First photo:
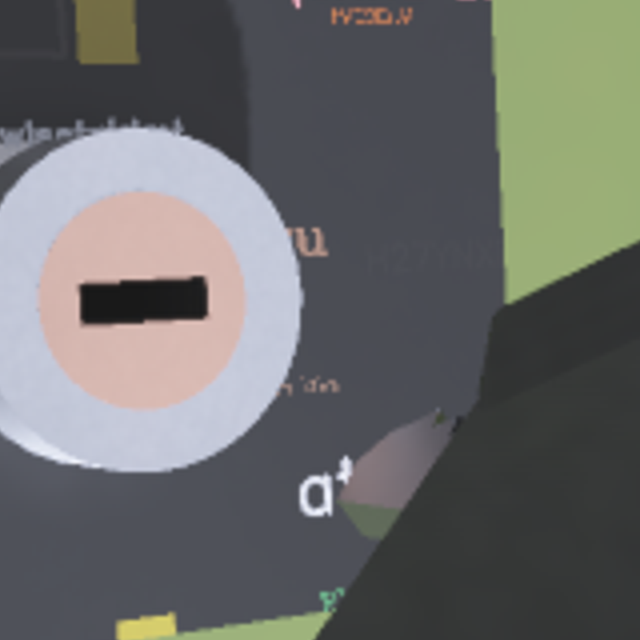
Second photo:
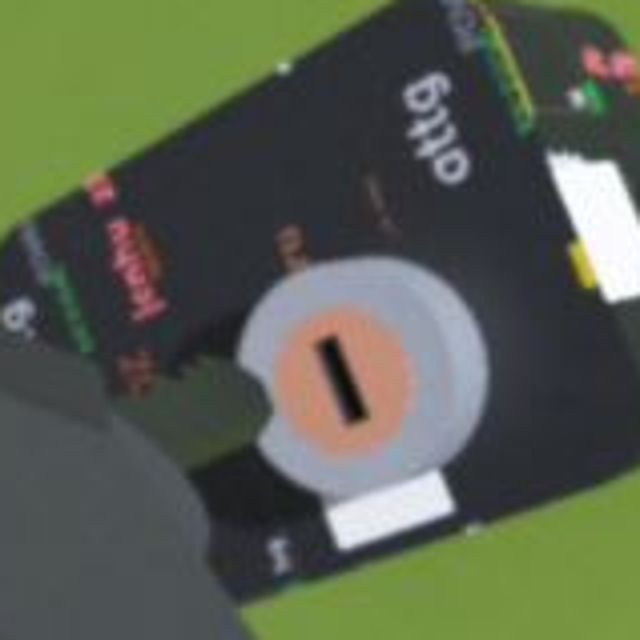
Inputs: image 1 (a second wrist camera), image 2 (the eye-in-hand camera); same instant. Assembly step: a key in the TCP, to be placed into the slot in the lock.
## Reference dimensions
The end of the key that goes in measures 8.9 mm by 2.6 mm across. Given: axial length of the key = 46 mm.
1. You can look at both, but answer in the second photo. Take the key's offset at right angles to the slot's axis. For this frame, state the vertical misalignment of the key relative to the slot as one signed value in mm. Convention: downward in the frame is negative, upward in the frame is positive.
+1.7 mm
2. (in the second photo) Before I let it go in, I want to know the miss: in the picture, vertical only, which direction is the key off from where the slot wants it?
Up
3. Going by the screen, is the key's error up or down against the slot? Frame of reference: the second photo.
The error is up on the screen.
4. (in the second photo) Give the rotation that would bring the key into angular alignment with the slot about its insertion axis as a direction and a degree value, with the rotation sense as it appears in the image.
clockwise 34 deg
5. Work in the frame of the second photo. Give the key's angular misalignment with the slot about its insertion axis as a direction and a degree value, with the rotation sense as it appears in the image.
anticlockwise 34 deg
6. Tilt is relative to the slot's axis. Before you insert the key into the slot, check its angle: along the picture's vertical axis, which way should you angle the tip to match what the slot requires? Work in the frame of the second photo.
Down
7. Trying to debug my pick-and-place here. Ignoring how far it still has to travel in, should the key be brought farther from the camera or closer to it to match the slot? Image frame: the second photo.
Farther
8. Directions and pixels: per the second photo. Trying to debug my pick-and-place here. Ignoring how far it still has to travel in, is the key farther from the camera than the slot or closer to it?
Closer
